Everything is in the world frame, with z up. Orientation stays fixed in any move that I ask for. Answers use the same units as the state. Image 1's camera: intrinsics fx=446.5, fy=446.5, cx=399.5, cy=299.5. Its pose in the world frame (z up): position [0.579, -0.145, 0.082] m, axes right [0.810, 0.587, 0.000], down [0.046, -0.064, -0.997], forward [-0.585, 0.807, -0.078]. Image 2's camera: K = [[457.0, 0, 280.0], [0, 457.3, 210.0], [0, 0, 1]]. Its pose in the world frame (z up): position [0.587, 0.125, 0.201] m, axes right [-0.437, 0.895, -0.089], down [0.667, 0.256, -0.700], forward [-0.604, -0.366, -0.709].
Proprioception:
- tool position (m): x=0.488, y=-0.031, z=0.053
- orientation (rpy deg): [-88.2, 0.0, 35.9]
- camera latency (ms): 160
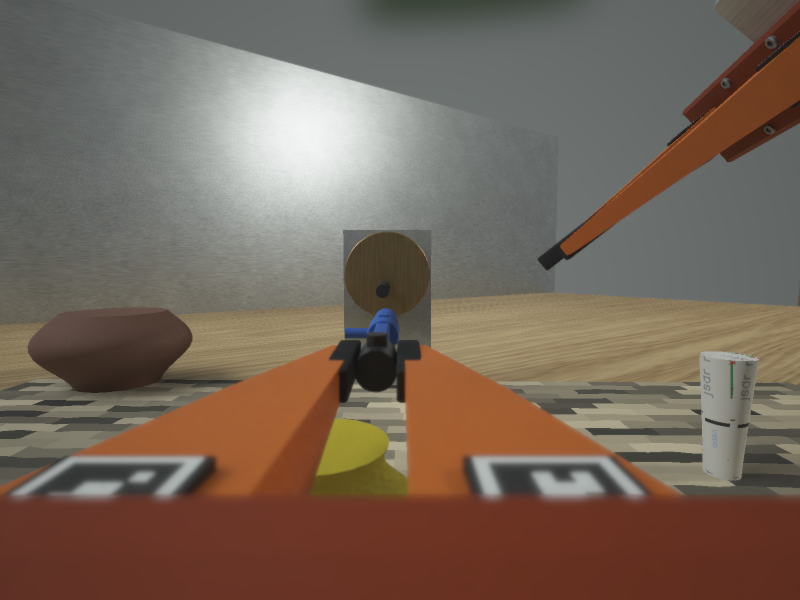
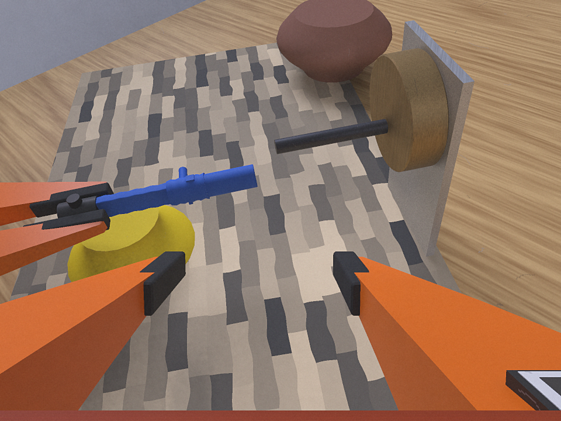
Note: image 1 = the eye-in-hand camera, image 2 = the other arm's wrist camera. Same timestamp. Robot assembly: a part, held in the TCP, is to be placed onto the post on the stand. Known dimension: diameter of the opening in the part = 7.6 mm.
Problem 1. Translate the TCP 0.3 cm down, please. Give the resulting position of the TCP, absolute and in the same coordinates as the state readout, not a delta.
x=0.488, y=-0.031, z=0.050
